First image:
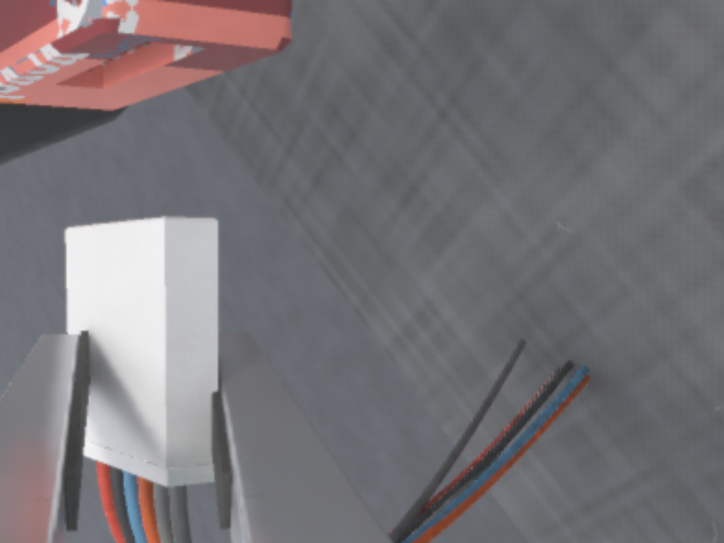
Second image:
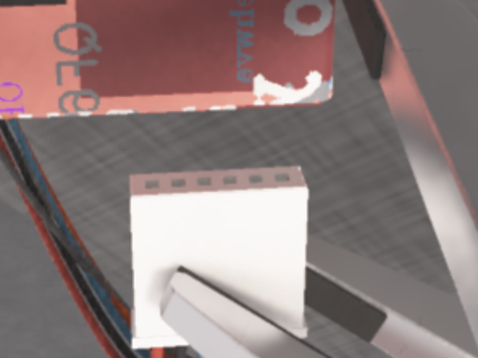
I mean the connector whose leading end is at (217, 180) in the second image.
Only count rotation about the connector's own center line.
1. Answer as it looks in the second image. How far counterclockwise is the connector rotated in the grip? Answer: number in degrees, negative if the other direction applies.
+26
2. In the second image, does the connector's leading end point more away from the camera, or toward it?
toward
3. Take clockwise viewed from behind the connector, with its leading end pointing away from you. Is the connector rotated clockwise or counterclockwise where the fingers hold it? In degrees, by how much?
26 degrees clockwise
